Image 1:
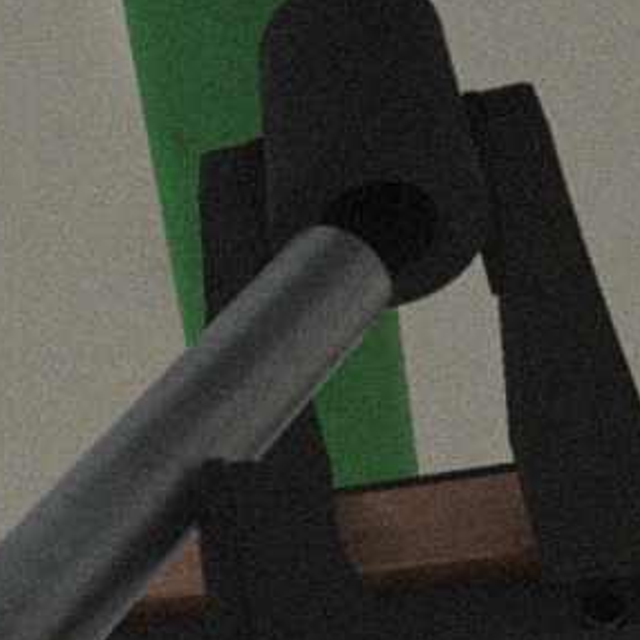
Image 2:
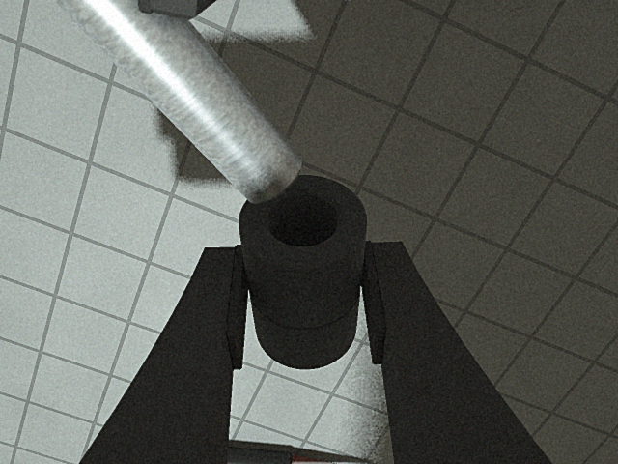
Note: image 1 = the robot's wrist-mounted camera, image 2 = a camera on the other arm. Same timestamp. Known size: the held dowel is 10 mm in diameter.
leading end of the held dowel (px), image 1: [342, 271]
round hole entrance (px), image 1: [379, 233]
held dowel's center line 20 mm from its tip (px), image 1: [211, 415]
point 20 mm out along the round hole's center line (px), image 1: [406, 396]
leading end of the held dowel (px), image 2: [277, 180]
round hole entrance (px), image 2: [302, 216]
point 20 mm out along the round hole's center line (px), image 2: [299, 102]
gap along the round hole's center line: 6.0 mm
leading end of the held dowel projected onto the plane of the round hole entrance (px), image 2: [279, 209]
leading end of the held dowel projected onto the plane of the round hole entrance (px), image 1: [336, 227]

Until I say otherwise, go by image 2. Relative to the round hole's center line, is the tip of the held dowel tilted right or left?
right

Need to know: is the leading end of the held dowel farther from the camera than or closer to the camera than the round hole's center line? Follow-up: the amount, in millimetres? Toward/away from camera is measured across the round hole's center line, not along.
1.8 mm farther

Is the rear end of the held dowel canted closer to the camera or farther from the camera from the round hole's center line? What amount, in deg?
10 deg farther

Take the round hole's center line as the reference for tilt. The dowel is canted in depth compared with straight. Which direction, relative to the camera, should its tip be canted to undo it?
Away from the camera
